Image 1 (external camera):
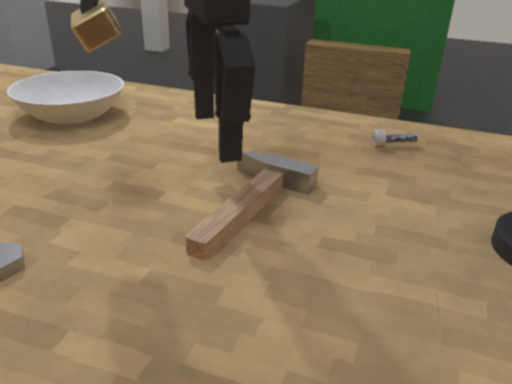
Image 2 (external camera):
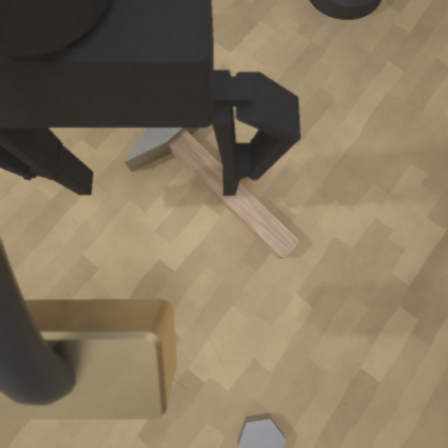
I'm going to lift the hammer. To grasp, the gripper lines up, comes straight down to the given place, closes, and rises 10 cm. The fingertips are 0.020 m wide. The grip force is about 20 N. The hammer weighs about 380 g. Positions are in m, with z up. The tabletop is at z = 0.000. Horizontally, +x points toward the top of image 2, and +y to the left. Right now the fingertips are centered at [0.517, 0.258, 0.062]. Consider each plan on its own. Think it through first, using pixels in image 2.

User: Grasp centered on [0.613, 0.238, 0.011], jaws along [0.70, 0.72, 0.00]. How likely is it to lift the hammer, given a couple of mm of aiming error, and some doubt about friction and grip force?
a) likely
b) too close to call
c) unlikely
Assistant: Open fingertips: [158, 78] and [229, 141]
Their height above the table: 0.011 m
Way in: clear.
The fingers overlap it by 0.013 m from their tips.
Width at the pads: 0.023 m
Once gripped, the pads press on it head-on.
Weight: about 380 g
Center of mass: [177, 135], 0.033 m horizontally from the middle of where it's gripped
The pads can hold that.
Answer: a

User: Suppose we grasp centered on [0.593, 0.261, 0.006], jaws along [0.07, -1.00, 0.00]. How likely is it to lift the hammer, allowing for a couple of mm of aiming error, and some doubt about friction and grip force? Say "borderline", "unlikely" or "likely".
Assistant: Open fingertips: [119, 133] and [220, 126]
Their height above the table: 0.006 m
Way in: clear.
The fingers overlap it by 0.018 m from their tips.
Width at the pads: 0.046 m
Once gripped, the pads press on it about 30° from head-on.
Weight: about 380 g
Center of mass: [177, 135], 0.010 m horizontally from the middle of where it's gripped
The pads can hold that.
Answer: likely
